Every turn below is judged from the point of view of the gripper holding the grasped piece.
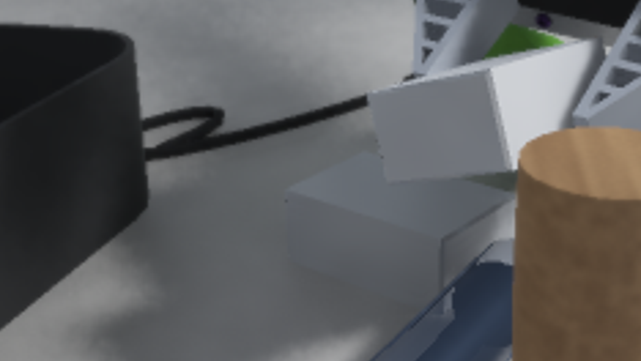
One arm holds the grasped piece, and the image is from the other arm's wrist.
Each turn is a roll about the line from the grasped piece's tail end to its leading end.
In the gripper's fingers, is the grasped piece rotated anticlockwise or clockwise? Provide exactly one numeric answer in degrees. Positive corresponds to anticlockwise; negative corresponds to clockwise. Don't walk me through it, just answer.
-23
